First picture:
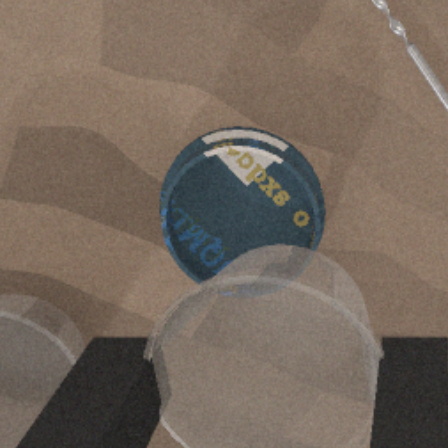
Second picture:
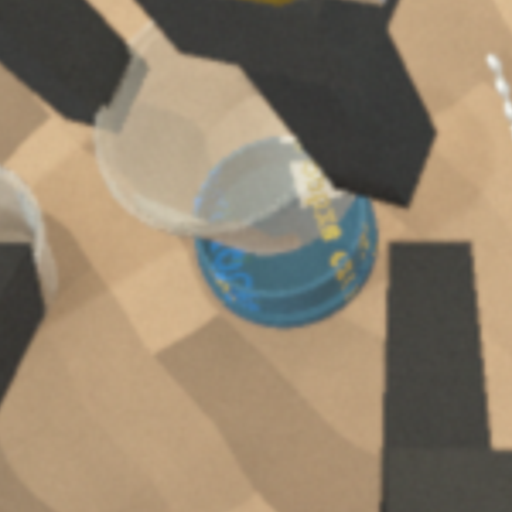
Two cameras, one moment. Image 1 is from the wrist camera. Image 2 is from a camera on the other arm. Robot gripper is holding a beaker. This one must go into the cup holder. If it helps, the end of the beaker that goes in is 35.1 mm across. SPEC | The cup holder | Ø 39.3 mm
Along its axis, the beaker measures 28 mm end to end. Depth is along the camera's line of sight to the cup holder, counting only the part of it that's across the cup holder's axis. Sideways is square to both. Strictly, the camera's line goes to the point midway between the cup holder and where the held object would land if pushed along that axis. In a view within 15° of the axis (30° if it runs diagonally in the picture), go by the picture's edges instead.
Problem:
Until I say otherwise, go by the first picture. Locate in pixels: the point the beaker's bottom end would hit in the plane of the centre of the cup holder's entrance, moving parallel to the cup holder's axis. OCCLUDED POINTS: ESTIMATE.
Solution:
x=287, y=252

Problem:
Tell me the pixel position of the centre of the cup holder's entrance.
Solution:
x=242, y=224

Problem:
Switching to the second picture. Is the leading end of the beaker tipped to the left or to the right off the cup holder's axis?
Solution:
Right

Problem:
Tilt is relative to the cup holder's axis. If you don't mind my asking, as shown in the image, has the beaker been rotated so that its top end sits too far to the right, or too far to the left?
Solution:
Its top end sits 12° too far to the left.

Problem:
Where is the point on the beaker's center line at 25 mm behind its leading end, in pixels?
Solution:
x=226, y=108

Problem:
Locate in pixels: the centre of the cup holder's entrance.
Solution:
x=277, y=213

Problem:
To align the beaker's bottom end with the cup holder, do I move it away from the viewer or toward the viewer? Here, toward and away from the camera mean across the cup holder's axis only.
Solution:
Away

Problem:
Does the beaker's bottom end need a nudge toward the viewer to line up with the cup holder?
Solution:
No

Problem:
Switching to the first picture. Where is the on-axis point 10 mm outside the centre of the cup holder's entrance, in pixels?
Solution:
x=240, y=235

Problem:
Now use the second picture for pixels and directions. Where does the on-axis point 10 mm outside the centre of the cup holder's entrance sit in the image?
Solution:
x=271, y=195

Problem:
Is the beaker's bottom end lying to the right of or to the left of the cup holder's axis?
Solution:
Right

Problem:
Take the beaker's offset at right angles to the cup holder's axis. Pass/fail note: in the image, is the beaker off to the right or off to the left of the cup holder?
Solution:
Off to the right

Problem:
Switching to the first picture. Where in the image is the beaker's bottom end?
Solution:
x=289, y=316

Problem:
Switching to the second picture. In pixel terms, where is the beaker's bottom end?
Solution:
x=276, y=166

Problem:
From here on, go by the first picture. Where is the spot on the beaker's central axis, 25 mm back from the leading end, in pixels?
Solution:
x=270, y=377

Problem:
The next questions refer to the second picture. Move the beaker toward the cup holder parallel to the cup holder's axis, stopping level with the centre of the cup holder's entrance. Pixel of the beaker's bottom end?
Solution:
x=307, y=260
